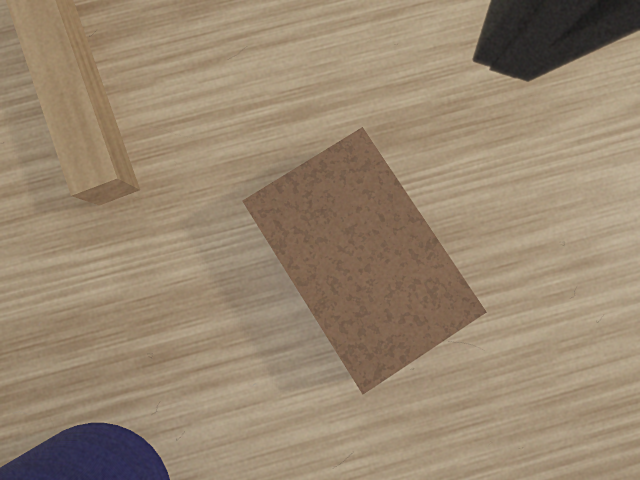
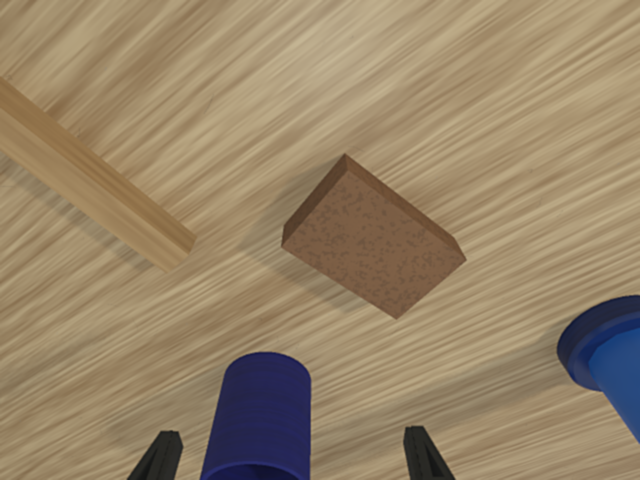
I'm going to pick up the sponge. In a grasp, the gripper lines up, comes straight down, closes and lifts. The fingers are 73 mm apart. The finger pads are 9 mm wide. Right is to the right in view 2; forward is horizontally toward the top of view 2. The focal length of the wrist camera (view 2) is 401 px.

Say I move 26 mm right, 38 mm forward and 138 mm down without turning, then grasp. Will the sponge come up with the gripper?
No

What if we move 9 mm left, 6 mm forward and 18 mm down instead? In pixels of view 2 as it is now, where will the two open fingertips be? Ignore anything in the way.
[167, 382] and [371, 378]

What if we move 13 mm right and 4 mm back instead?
[222, 445] and [440, 441]
